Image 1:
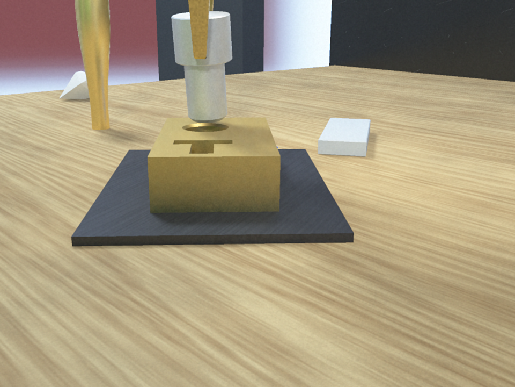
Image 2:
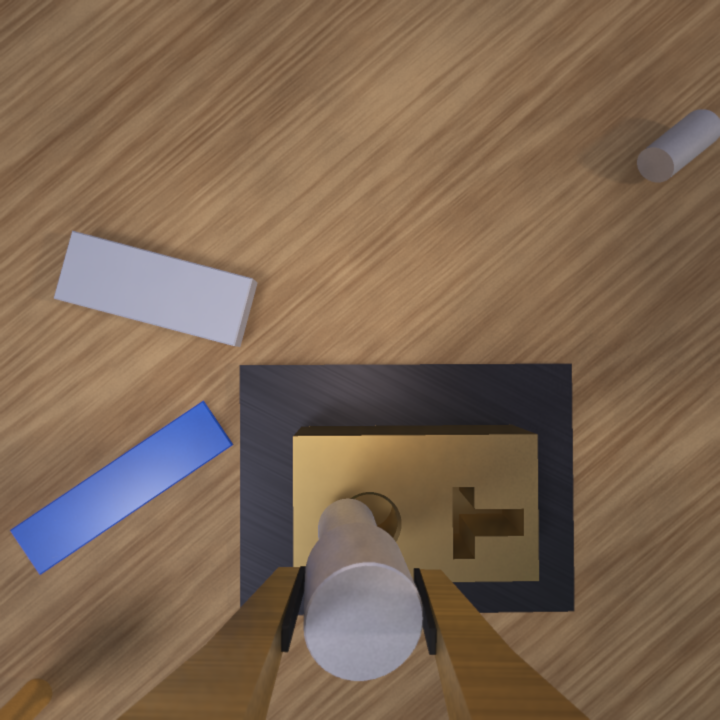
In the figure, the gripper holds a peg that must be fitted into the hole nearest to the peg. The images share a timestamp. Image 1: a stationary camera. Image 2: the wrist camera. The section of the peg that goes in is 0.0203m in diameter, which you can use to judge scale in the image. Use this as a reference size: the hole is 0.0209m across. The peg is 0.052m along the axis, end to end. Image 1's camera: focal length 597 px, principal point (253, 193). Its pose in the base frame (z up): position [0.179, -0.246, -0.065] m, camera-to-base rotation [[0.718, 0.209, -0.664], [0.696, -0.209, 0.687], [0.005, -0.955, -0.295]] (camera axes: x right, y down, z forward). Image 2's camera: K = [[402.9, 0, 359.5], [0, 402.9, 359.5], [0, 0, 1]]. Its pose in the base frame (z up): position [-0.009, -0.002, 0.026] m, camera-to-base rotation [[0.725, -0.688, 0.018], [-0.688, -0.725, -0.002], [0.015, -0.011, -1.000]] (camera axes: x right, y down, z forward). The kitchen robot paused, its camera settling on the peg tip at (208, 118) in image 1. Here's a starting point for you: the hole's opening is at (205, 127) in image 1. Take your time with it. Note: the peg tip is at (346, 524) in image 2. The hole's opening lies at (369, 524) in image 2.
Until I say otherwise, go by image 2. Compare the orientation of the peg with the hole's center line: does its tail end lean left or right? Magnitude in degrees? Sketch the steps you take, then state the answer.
Tip at (346, 524)
50 mm back along its center line: (363, 618)
If it were straight, that would be at (342, 608)
The difference has a component of 21.6 px right
At about 4.25 px/mm, that's 21.6 / 4.25 = 5.1 mm
Its tail end leans asin(5.1 / 50) = 6° that way, so its tip points left
Answer: 6 degrees right
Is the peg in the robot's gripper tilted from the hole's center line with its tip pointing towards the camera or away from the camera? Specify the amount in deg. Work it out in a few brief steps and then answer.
If it were straight, the peg would be seen about 22° from end-on
It's seen about 25° from end-on
Its tail end leans 25 - 22 = 3° away from the camera, so its tip points towards the camera
Answer: 3 degrees towards
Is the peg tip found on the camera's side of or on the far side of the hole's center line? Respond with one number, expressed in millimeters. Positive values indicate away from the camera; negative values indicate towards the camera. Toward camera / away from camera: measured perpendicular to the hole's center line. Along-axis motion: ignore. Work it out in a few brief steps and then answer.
Image 2: tip at (346, 524), hole at (369, 524)
Image 1: tip at (208, 118), hole at (205, 127)
Let g be the gap along the axis, d the offset away from image 2's camera, and s the offset to the right in image 2
s ≈ -8.5 mm
In image 2 it looks -0.7 mm out along the axis: 0.37 g + 0.93 d + 0.07 s = -0.7
In image 1 it looks 4.5 mm out along the axis: 0.98 g - 0.19 s = 4.5
Solving: g = 2.9 mm, d = -1.3 mm
Answer: -1.3
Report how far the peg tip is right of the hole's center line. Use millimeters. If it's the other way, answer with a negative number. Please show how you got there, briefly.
Tip at (346, 524), hole at (369, 524)
Gap along the axis ≈ 3.0 mm
Pushed straight in, it lands at (346, 521)
Its miss has a component of 23.2 px left
Scale that way ≈ 2.73 px/mm
Offset = 23.2 / 2.73 = 8.5 mm
Answer: -8.5
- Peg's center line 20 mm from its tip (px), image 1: (205, 80)
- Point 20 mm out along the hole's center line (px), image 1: (204, 87)
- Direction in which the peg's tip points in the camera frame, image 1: [0.04, 0.92, 0.39]
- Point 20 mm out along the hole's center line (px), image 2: (372, 549)
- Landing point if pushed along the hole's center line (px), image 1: (208, 124)
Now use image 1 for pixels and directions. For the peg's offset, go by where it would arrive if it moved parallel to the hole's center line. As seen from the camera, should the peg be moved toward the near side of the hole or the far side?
near
